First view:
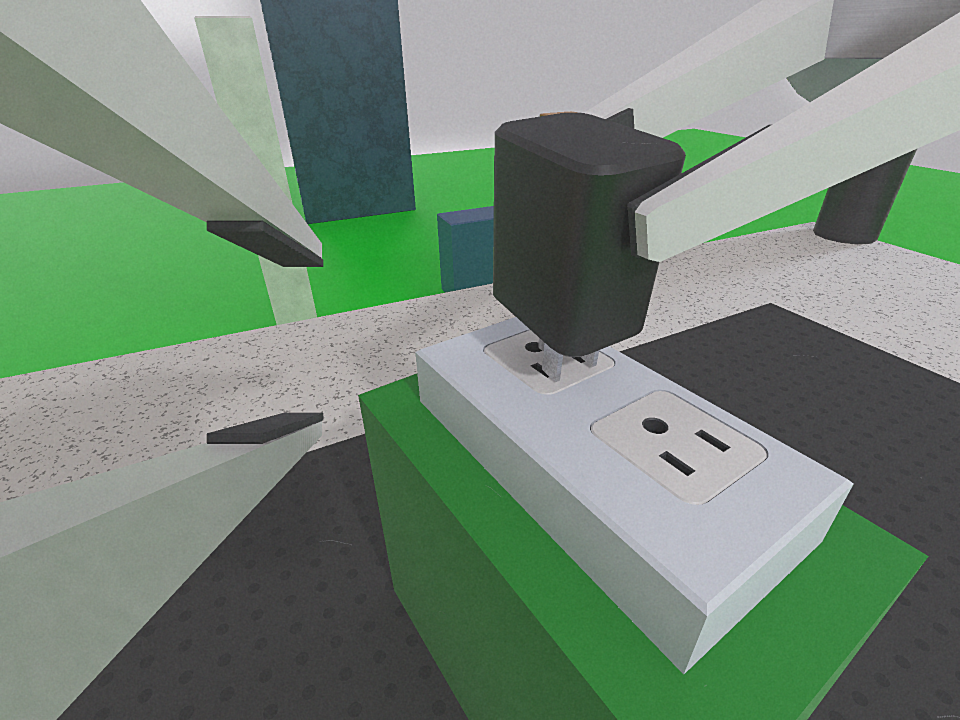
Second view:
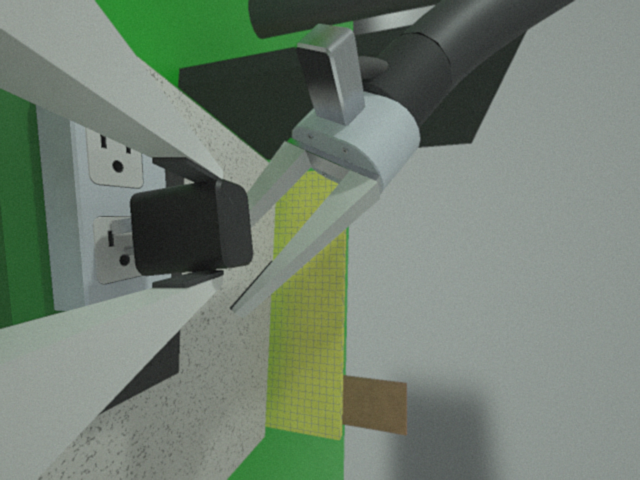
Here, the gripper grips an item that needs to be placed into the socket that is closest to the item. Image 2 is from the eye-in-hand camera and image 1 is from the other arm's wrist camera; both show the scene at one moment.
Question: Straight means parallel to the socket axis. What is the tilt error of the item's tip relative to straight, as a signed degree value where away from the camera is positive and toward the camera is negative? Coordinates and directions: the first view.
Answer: +7°
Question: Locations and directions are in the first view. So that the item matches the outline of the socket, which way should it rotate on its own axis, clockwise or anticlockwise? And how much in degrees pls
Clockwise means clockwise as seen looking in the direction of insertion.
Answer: Anticlockwise, 5 degrees
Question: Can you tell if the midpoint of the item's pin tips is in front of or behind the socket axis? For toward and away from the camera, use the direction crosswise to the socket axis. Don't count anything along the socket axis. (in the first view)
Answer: In front
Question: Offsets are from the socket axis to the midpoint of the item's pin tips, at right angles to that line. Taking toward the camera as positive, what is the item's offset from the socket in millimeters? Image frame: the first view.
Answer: 3.4 mm
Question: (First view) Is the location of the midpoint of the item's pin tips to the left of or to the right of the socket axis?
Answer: Right
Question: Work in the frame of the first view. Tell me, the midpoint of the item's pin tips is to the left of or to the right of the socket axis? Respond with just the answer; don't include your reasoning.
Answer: Right
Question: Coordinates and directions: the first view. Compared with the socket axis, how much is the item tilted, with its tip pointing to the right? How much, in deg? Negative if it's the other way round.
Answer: -2
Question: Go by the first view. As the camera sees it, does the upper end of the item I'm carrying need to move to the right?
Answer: No
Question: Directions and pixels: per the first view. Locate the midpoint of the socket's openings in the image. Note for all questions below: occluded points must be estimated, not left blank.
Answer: [547, 355]
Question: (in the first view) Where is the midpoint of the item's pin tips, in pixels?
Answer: [558, 358]
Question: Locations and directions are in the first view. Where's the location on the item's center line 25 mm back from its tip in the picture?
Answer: [567, 282]
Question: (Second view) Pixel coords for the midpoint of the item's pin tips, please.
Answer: [125, 238]
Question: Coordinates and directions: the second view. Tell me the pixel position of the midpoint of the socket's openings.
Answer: [123, 248]
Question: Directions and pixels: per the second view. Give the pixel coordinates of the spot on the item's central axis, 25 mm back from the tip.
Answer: [169, 232]
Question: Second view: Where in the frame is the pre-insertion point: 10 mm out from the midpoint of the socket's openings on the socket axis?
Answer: [140, 248]
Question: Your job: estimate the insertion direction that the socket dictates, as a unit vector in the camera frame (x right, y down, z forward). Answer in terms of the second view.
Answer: [-0.96, 0.00, 0.28]
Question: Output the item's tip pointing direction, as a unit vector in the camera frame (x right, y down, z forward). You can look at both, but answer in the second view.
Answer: [-0.97, 0.11, 0.23]
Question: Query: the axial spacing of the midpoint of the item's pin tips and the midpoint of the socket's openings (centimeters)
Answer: 0.13 cm
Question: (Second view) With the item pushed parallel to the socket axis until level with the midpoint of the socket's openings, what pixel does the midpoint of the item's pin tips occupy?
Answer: [123, 238]
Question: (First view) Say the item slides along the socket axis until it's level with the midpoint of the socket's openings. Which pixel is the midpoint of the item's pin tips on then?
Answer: [557, 362]
